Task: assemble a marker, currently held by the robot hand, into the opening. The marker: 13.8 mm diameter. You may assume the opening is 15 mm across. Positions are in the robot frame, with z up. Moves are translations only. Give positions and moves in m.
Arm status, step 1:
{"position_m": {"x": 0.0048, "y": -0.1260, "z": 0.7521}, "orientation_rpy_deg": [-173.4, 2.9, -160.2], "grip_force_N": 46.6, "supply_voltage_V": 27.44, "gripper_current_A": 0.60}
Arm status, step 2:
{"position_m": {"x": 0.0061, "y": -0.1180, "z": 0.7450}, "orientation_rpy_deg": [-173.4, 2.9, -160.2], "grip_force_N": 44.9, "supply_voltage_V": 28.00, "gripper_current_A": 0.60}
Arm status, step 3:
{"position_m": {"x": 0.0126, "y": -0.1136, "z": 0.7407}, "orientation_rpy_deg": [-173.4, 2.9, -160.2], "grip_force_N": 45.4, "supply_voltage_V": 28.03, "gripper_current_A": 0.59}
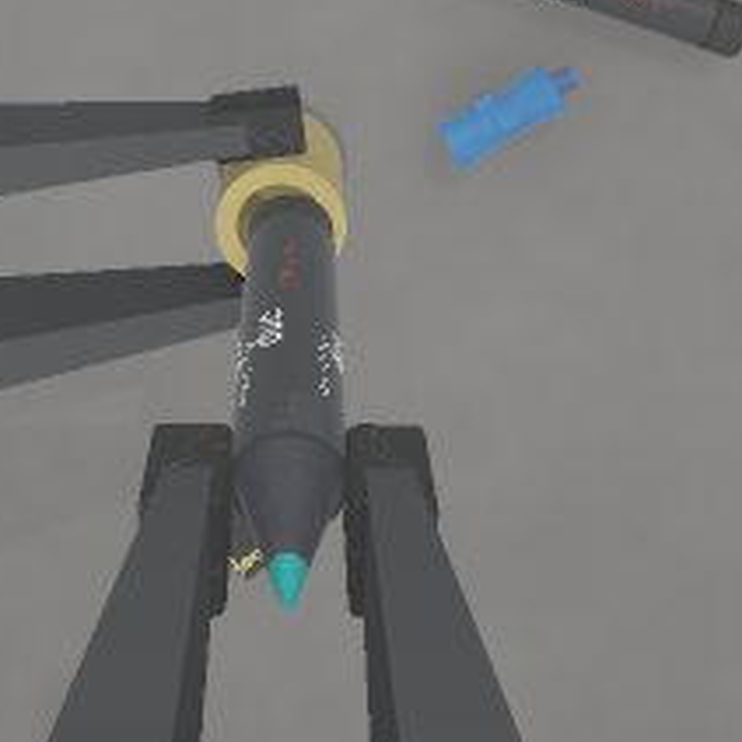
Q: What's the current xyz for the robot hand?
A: {"x": 0.0126, "y": -0.1136, "z": 0.7407}
